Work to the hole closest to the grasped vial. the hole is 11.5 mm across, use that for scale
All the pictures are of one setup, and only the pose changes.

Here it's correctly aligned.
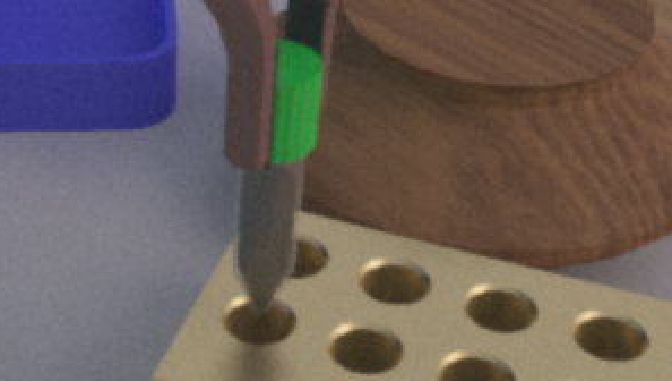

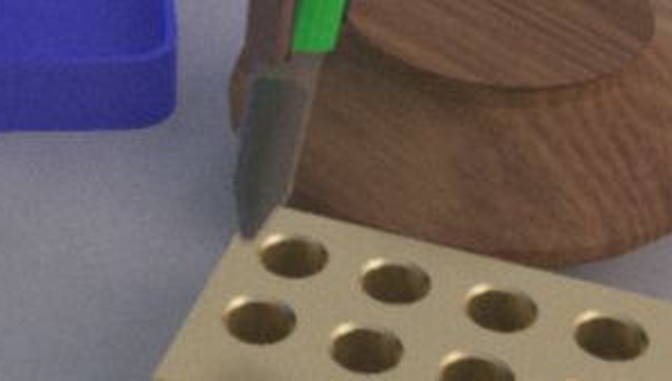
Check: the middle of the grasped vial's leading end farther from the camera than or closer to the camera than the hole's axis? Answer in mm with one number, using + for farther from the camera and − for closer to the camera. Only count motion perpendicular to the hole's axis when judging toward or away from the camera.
1.8

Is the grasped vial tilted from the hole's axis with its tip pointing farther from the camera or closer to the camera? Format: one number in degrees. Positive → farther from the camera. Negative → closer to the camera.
-15.6

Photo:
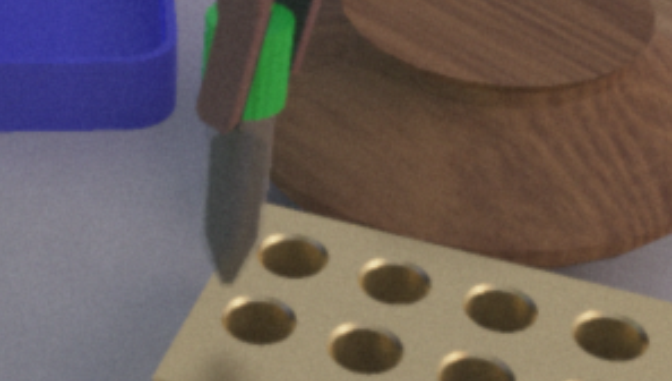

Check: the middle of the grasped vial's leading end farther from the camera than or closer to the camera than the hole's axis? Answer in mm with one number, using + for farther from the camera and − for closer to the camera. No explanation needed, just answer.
-1.4

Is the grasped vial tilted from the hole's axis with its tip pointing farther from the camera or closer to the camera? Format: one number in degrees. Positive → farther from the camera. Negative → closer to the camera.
-3.8

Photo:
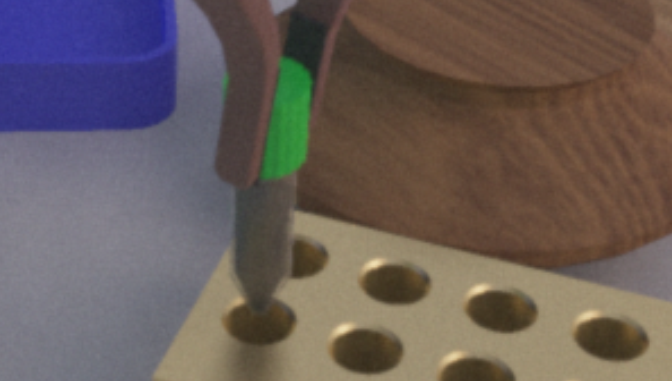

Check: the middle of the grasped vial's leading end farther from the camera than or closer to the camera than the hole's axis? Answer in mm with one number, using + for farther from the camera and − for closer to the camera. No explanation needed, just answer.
2.0

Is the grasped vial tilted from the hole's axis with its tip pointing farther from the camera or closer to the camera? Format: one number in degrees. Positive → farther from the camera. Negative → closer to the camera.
4.0

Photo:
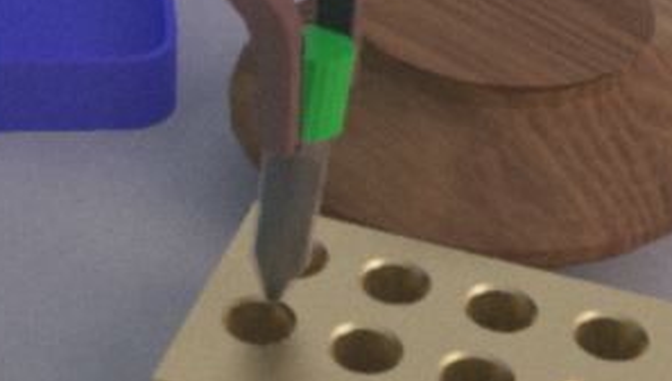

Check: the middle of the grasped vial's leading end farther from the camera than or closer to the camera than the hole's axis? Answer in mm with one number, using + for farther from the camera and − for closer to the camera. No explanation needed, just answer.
3.7

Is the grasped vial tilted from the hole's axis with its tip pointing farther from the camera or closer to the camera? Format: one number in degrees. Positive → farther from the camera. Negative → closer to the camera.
-6.7

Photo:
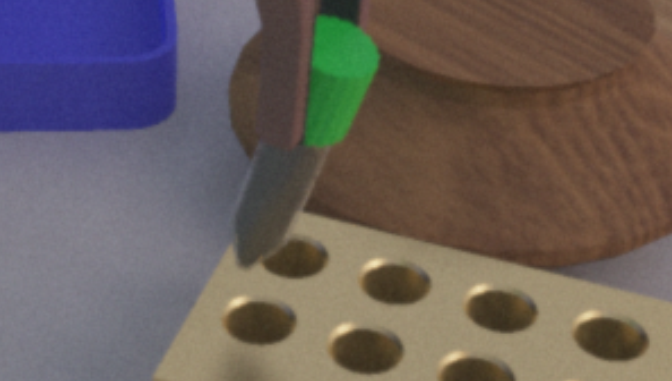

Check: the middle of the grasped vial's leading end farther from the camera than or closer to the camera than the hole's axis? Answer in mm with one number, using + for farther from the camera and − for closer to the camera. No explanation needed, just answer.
2.2

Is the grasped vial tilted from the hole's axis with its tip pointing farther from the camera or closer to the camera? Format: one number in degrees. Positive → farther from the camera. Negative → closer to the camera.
8.1

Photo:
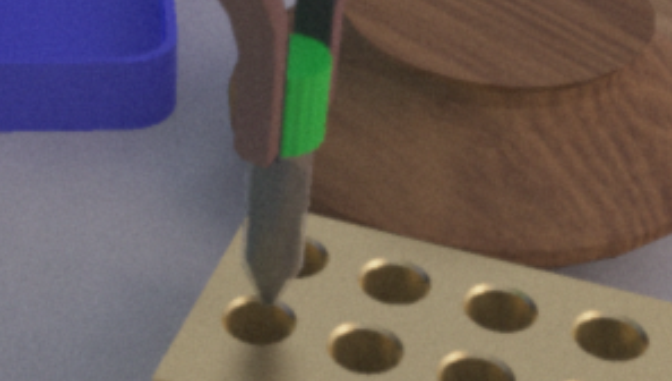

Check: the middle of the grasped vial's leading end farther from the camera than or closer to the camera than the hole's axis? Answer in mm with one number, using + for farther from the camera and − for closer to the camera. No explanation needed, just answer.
1.0

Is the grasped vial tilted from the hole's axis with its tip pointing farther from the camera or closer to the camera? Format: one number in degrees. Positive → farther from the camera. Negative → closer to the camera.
0.0
